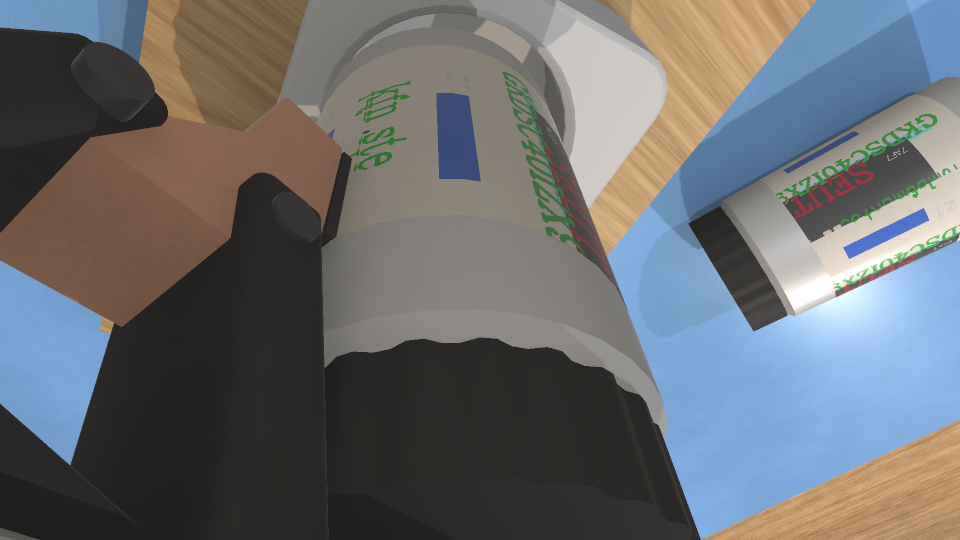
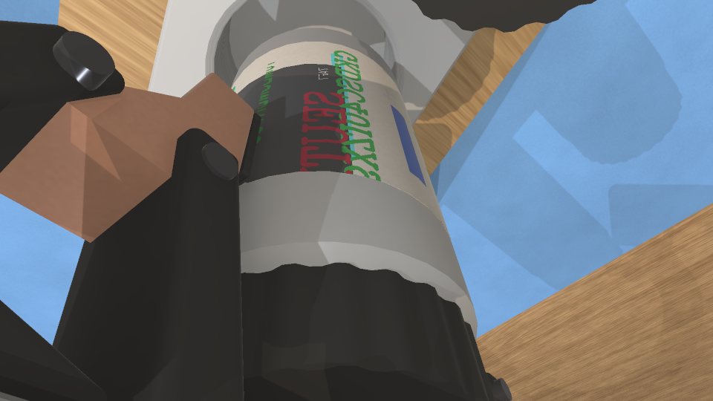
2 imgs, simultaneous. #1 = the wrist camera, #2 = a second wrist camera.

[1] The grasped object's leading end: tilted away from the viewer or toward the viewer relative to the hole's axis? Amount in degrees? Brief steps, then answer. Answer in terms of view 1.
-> If it were straight, the grasped object would be seen about 27° from end-on
It's seen about 27° from end-on
Its tail end leans 27 - 27 = 0°
Answer: 0°
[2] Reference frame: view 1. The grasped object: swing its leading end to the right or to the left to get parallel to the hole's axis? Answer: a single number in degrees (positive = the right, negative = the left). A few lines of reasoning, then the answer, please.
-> Leading end at [437, 141]
50 mm back along its center line: [442, 310]
If it were straight, that would be at [442, 310]
The difference has a component of 0.0 px to the left
At about 7.18 px/mm, that's 0.0 / 7.18 = 0.0 mm
Its tail end leans asin(0.0 / 50) = 0° that way
Answer: 0
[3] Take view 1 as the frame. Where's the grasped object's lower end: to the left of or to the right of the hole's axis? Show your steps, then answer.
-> Leading end at [437, 141], hole at [449, 140]
Gap along the axis ≈ 8.4 mm
Pushed straight in, it lands at [436, 123]
Its miss has a component of 11.9 px to the left
Scale that way ≈ 4.53 px/mm
Offset = 11.9 / 4.53 = 2.6 mm
Answer: left
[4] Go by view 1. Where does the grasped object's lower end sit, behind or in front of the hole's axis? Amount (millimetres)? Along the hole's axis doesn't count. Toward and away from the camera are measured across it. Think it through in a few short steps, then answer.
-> View 1: leading end at [437, 141], hole at [449, 140]
View 2: leading end at [317, 111], hole at [307, 85]
Let g be the gap along the axis, d the offset away from view 1's camera, and s the offset to the right in view 1
s ≈ -2.6 mm
In view 1 it looks 0.2 mm out along the axis: 0.46 g + 0.89 d + 0.02 s = 0.2
In view 2 it looks 6.9 mm out along the axis: 0.42 g - 0.9 d + 0.11 s = 6.9
Solving: g = 8.4 mm, d = -4.1 mm
Answer: in front, 4.1 mm
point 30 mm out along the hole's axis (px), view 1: [454, 217]
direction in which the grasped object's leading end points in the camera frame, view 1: [-0.07, -0.64, 0.76]
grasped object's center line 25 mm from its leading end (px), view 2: [317, 162]
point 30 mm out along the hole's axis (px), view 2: [305, 140]
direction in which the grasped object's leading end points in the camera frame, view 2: [-0.07, -0.64, 0.76]
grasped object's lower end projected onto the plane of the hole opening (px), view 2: [317, 97]
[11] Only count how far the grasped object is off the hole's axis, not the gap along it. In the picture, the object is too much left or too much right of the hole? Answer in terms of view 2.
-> Too much right
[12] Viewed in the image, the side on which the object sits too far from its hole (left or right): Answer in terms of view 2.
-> Right
